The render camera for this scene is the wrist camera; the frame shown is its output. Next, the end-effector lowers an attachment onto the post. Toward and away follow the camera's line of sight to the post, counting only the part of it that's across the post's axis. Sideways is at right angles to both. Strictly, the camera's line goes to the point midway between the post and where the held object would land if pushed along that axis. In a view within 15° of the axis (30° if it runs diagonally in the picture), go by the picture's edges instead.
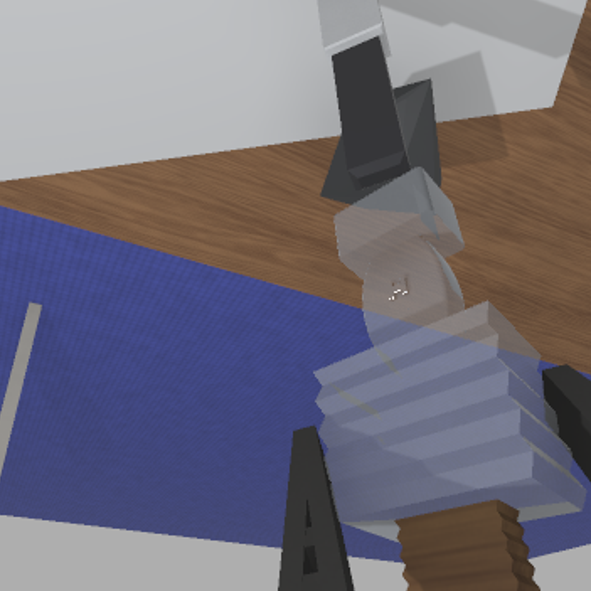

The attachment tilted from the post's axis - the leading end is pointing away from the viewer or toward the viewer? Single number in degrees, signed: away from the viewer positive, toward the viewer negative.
0
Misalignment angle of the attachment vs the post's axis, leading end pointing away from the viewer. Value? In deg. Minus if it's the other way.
0
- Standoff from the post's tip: 10.0 mm
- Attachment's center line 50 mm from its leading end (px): (433, 410)
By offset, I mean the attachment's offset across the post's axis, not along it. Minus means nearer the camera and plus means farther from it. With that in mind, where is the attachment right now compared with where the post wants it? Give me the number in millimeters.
+1.5 mm
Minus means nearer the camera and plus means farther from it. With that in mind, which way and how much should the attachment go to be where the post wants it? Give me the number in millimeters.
-1.5 mm
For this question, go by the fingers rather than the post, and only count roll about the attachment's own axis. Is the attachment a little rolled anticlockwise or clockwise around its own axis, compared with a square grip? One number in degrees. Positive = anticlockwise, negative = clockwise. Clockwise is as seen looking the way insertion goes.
28
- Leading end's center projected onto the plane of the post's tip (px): (386, 180)
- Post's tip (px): (380, 176)
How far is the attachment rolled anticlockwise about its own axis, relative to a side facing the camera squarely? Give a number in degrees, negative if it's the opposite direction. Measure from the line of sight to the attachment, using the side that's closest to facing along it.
22
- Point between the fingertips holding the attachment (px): (429, 422)
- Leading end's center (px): (392, 210)
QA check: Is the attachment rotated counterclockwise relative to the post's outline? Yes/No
Yes
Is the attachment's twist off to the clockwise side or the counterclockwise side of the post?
counterclockwise
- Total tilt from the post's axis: 1°
